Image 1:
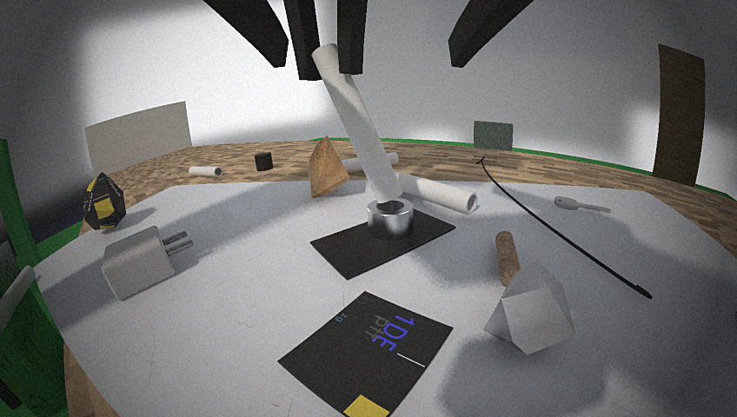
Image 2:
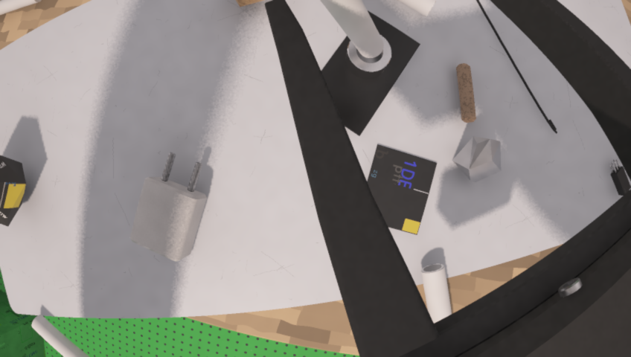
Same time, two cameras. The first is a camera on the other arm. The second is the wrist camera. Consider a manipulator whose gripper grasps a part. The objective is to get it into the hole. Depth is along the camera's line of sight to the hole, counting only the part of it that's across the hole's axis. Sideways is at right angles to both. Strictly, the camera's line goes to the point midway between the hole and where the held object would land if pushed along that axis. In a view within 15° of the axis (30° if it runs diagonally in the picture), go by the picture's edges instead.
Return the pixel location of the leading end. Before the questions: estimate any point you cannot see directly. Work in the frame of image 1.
[390, 197]

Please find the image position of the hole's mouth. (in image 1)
[390, 205]

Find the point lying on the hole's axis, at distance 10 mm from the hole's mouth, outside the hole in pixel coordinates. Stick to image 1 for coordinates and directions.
[389, 188]

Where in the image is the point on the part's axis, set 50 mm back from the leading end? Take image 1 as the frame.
[353, 114]

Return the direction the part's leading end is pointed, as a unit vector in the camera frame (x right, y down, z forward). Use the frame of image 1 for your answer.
[0.40, 0.89, 0.22]

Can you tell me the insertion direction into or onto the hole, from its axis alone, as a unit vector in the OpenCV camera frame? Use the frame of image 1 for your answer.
[0.07, 0.92, 0.38]

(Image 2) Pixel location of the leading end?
[370, 46]

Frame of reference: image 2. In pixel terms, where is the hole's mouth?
[369, 50]

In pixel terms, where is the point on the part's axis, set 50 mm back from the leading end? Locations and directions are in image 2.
[344, 4]

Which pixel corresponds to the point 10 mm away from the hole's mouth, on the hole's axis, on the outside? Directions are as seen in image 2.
[372, 44]

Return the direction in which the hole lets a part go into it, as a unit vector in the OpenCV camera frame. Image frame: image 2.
[0.00, 0.00, 1.00]

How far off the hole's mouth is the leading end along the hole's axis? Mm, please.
5 mm

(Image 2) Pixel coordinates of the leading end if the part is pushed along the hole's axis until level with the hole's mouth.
[369, 48]

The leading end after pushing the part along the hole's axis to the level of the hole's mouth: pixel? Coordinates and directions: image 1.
[390, 204]

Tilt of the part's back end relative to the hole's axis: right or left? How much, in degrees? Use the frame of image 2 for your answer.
Left, 20.0°

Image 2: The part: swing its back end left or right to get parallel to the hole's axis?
Right
